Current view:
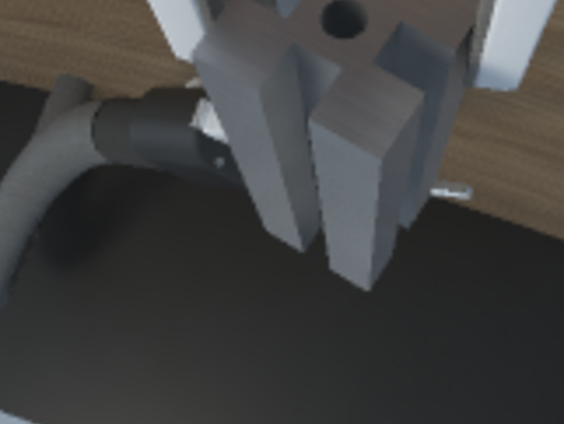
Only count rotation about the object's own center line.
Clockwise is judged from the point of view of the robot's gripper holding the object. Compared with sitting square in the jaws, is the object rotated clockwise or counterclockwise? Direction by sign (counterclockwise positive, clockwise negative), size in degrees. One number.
-25.1
